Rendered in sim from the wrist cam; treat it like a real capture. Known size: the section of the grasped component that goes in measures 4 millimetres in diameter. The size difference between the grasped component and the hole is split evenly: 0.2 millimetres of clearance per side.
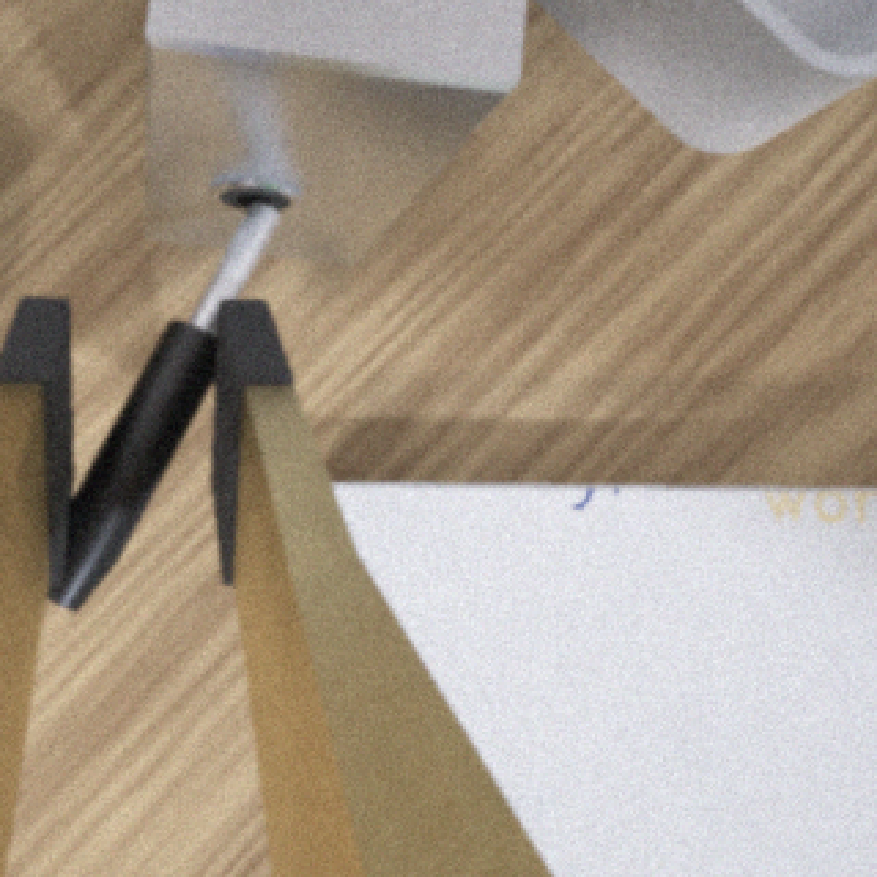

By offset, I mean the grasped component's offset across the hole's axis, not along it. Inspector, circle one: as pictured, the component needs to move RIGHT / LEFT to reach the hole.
Left

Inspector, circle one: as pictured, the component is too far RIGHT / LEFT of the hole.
Right

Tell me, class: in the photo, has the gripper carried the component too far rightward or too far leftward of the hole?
It has carried it too far rightward.

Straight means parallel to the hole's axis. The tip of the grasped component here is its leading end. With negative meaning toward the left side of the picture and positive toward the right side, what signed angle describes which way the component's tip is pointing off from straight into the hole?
+21°

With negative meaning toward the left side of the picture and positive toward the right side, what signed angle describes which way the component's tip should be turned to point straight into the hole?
-21°

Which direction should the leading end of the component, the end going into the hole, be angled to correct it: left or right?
left

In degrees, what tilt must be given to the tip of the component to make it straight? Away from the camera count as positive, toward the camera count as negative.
-5°

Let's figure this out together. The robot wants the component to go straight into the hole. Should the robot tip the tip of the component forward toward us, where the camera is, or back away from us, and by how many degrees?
Forward toward us, 5 degrees.
